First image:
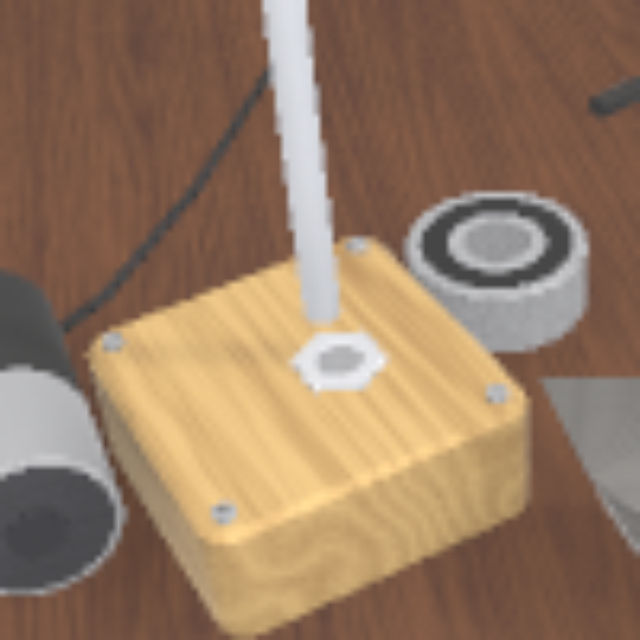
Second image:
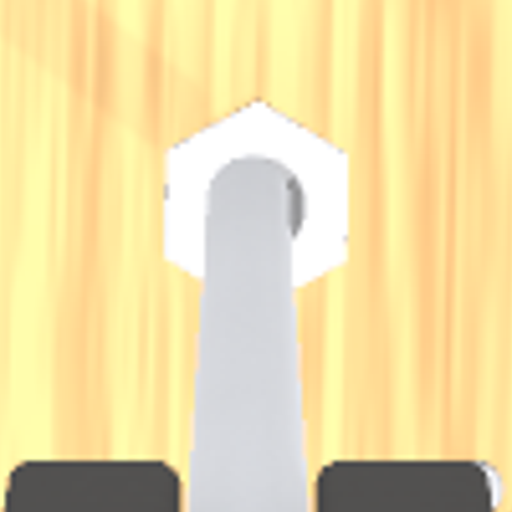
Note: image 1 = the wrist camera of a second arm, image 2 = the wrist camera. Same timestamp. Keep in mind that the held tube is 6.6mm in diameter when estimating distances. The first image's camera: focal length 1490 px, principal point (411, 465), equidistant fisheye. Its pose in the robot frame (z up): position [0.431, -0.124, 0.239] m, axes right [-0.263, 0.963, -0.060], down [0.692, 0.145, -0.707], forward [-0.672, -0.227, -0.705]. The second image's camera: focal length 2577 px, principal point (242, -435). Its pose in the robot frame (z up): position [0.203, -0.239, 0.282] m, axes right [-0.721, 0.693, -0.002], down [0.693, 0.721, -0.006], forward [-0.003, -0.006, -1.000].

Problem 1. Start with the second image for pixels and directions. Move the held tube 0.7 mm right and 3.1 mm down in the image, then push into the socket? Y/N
Yes. It's already straight, so go ahead.

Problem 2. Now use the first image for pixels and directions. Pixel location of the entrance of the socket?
(338, 357)

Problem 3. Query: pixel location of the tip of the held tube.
(322, 312)

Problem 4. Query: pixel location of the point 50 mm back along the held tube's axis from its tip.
(292, 70)

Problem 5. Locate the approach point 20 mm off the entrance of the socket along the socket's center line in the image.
(328, 270)

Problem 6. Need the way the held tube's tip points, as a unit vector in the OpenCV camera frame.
[0.06, 0.71, 0.70]

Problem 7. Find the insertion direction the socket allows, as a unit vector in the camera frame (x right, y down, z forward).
[0.06, 0.71, 0.70]

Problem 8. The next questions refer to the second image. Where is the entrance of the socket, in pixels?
(256, 207)

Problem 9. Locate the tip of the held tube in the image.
(247, 196)

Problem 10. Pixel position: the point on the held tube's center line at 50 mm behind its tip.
(248, 388)

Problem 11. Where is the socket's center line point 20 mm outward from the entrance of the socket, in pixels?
(257, 270)

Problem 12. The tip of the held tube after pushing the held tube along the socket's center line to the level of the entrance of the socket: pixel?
(247, 171)

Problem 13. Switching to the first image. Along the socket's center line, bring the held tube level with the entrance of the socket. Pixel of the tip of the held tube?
(327, 350)

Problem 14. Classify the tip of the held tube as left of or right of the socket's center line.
left

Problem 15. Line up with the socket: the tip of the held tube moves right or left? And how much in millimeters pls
right, 1.9 mm
